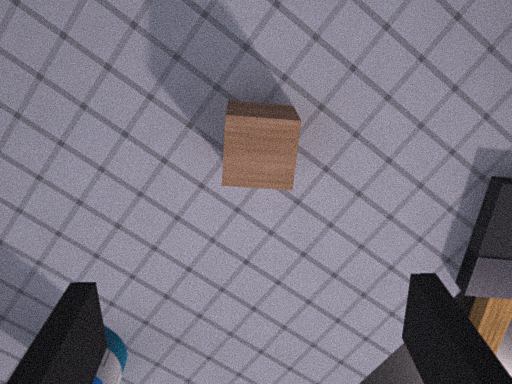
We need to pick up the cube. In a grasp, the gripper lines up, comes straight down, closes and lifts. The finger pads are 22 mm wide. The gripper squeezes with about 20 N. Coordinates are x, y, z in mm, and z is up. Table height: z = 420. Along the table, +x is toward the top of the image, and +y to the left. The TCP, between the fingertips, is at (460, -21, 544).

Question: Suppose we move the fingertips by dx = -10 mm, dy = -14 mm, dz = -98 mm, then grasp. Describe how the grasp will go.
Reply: It slips out as the fingers close.
